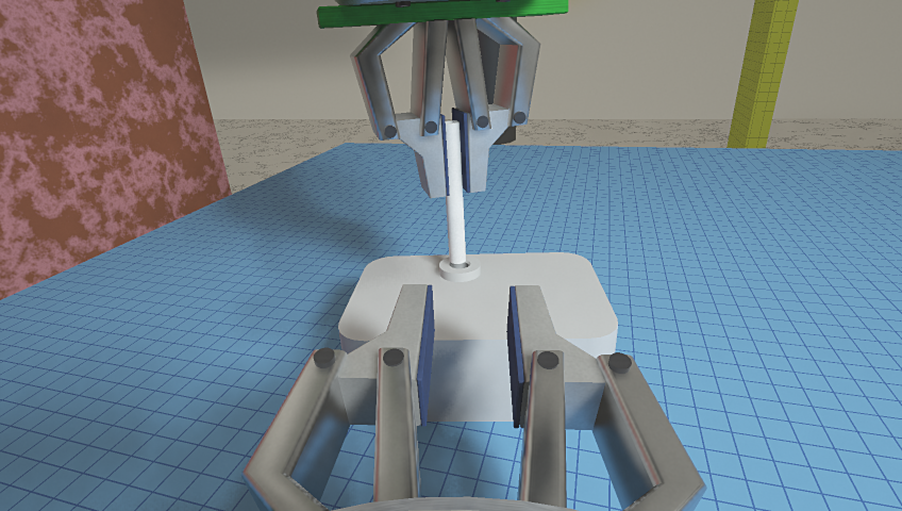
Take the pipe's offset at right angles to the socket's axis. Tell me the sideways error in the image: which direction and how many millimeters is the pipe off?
Left, 0.9 mm
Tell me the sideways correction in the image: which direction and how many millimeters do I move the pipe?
Right, 0.9 mm
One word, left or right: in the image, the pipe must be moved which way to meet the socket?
right
